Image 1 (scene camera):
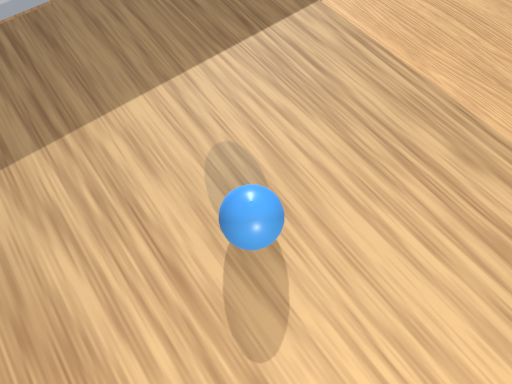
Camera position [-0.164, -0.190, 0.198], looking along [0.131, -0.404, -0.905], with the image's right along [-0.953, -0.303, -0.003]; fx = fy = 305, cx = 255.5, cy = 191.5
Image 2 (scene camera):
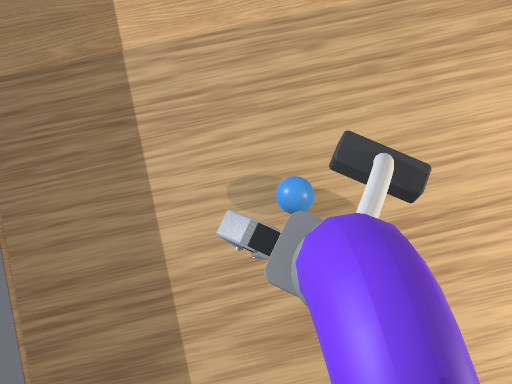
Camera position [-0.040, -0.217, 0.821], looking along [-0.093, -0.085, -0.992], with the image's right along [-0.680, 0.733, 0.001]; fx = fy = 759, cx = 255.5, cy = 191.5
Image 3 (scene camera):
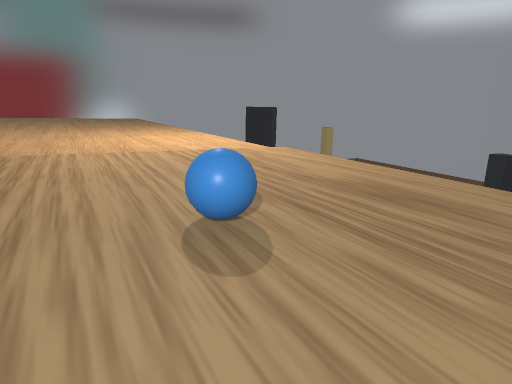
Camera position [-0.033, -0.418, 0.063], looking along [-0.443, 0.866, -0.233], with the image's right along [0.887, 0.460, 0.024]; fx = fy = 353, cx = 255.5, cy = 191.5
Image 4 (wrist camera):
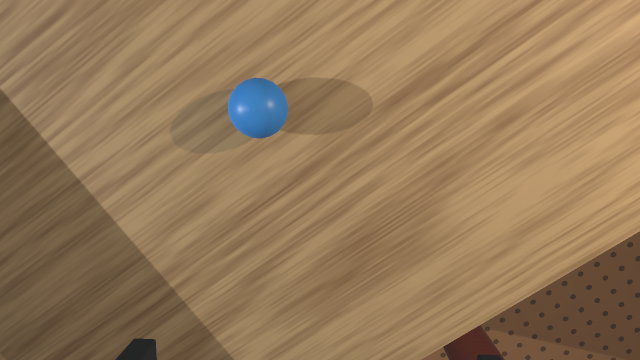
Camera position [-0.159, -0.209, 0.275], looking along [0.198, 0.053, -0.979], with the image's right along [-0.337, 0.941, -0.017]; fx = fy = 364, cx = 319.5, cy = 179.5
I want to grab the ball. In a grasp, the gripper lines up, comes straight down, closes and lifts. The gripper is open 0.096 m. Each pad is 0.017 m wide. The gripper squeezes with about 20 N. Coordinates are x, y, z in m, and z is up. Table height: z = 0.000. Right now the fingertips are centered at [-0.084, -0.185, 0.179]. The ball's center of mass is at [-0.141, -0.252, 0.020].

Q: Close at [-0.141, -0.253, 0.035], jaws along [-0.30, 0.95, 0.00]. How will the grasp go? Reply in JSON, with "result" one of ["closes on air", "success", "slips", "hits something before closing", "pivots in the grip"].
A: {"result": "slips"}
